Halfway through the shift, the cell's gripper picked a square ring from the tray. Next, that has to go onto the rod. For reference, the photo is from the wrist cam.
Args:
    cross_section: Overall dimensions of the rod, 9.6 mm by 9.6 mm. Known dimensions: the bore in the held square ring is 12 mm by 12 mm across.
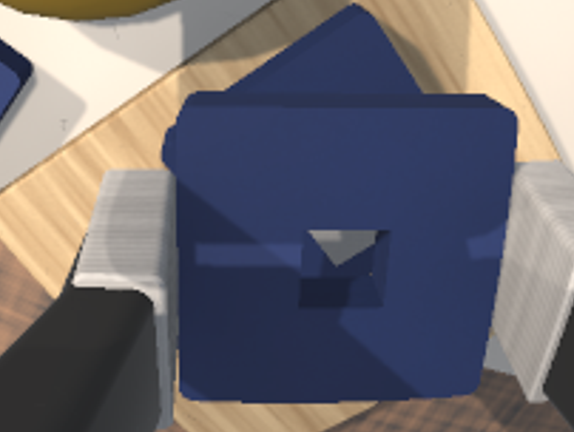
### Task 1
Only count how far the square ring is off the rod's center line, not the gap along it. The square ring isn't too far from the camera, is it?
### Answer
No, it isn't.
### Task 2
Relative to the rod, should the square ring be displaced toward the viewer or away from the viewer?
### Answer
Away from the viewer
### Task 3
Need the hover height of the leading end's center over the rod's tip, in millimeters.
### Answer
4.7 mm
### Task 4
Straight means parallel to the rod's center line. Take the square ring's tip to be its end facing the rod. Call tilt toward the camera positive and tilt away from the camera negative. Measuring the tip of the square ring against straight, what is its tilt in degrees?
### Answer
-6.5°
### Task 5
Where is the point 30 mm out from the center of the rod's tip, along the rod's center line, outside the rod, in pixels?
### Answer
(382, 347)
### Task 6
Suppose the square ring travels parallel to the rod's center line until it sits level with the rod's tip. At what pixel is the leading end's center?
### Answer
(331, 226)
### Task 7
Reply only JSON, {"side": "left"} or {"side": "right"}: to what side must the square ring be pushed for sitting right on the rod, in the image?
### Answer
{"side": "right"}
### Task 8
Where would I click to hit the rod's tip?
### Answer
(346, 230)
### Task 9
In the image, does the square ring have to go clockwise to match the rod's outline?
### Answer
No.
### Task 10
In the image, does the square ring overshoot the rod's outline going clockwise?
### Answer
Yes.
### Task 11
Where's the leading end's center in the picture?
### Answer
(336, 241)
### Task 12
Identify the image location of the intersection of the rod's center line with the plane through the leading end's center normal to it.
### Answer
(350, 245)
